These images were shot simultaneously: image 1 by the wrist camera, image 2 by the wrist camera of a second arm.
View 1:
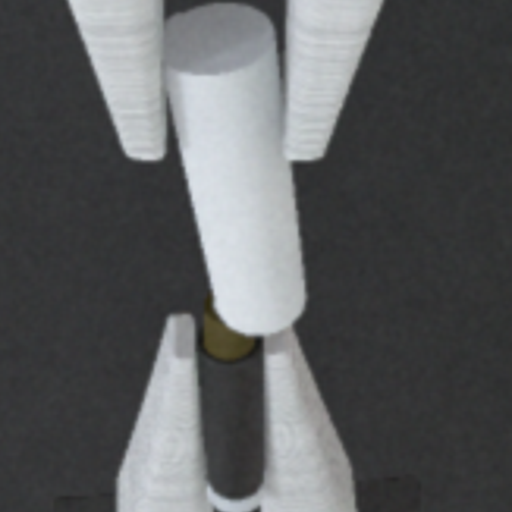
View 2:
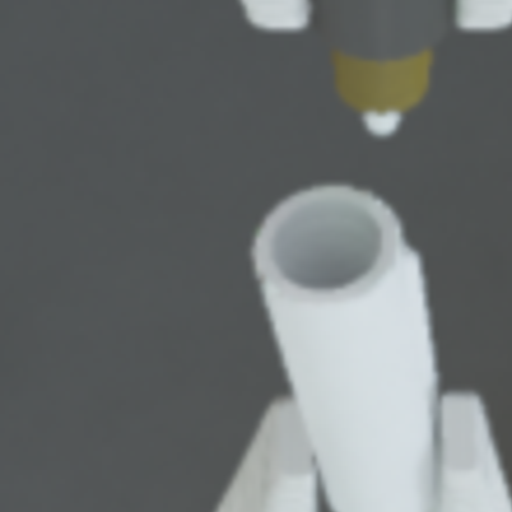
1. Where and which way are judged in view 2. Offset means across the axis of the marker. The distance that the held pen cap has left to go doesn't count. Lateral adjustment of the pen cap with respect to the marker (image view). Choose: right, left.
Right
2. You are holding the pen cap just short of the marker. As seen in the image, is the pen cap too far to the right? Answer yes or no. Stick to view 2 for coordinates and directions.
No
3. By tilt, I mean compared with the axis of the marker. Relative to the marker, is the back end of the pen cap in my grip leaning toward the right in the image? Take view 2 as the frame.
Yes
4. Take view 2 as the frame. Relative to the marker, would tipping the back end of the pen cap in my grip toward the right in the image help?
No
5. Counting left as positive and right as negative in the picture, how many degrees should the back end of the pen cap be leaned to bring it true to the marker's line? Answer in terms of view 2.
6°
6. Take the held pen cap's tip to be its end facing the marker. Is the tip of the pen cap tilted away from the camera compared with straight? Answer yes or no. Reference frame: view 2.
yes
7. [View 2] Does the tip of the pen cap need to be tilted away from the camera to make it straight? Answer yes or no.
no
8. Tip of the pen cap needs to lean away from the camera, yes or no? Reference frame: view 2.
No
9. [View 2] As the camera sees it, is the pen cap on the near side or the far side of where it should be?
the near side
